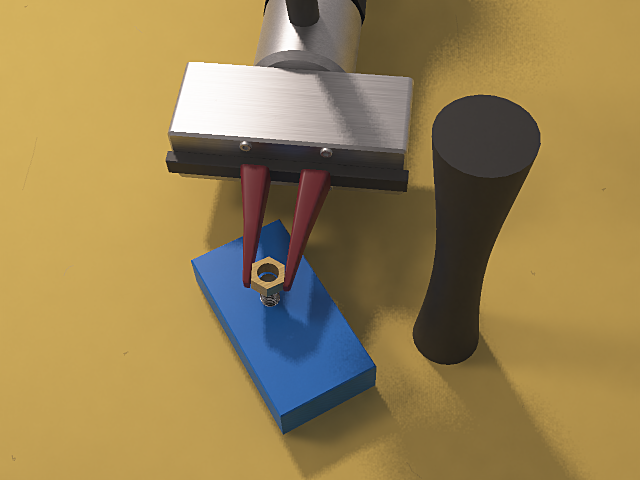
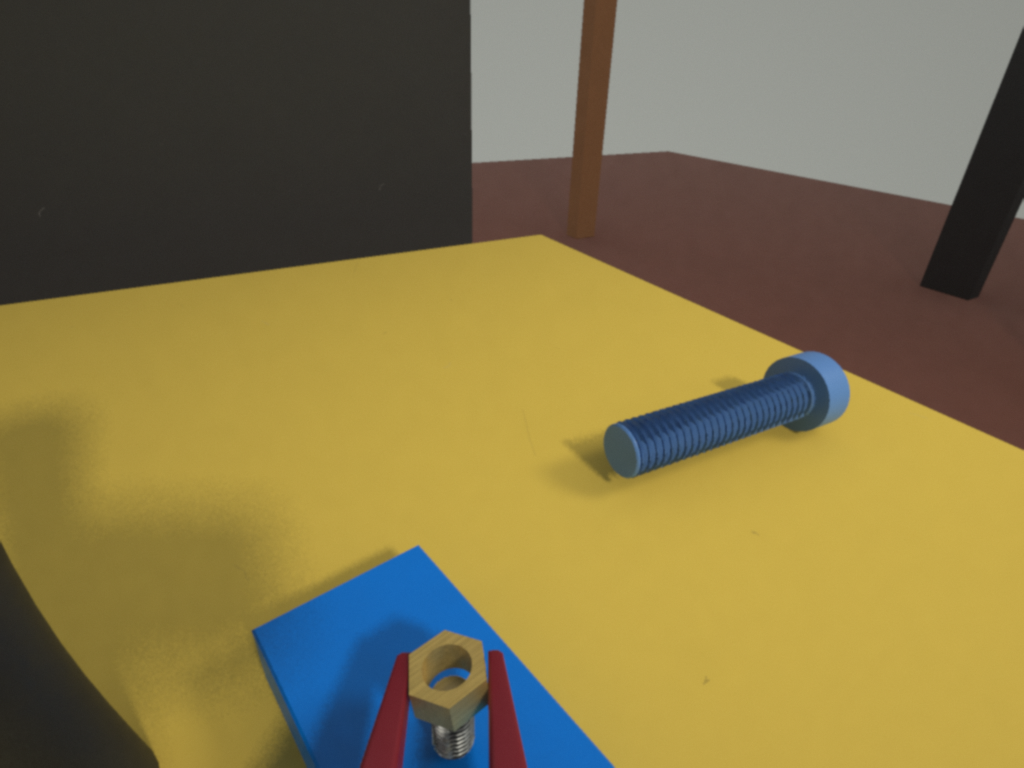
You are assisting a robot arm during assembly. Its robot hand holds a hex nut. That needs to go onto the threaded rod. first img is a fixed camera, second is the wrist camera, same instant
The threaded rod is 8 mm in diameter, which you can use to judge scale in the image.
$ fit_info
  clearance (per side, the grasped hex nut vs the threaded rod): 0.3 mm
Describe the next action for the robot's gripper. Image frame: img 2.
Tilt the hex nut's upper end 6 deg to the right, pivoting on its lower end. Then slide it straight on.
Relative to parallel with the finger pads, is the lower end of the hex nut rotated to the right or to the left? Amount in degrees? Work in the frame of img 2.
6 deg right
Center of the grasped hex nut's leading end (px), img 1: (267, 281)
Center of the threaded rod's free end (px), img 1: (267, 281)
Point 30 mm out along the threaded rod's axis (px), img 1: (261, 240)
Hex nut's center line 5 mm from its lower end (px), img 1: (267, 274)
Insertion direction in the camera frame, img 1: [0.03, 0.55, 0.83]
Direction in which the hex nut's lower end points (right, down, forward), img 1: [-0.07, 0.54, 0.84]
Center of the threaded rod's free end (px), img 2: (451, 694)
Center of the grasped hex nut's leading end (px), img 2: (451, 690)
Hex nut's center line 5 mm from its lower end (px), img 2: (448, 673)
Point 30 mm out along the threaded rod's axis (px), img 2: (446, 575)
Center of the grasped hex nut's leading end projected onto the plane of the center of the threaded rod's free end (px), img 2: (451, 693)
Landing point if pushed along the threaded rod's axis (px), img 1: (267, 282)
